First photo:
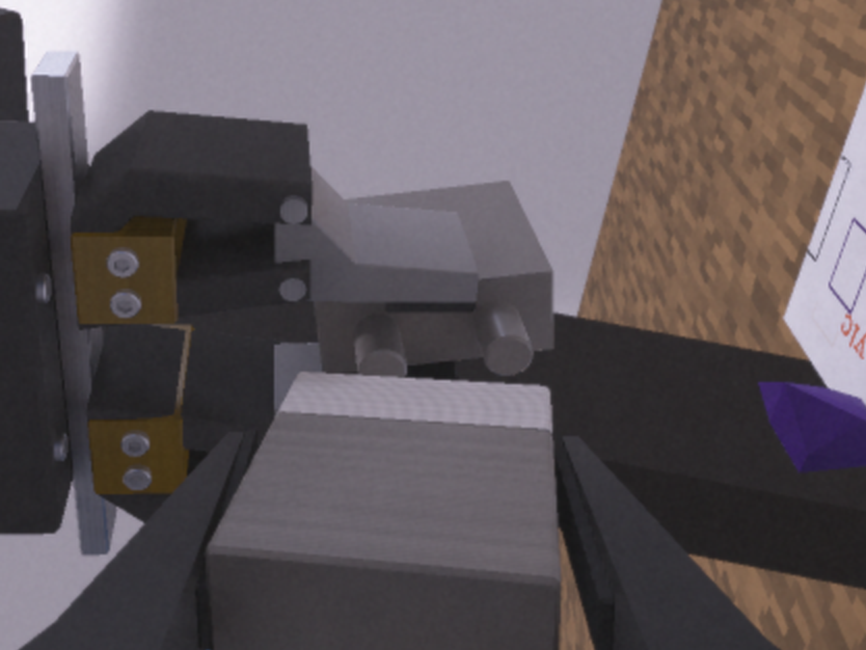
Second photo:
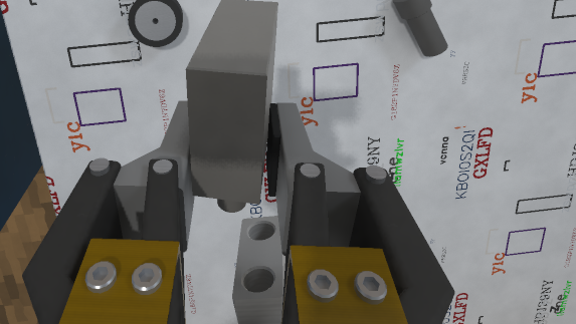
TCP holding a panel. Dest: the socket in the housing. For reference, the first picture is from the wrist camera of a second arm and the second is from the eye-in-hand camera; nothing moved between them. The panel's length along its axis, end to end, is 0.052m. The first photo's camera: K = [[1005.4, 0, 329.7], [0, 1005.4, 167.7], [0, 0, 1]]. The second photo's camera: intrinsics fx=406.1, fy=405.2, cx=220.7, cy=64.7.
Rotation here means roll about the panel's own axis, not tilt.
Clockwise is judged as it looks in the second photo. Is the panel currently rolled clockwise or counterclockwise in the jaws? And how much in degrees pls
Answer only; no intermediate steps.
Clockwise, 7 degrees
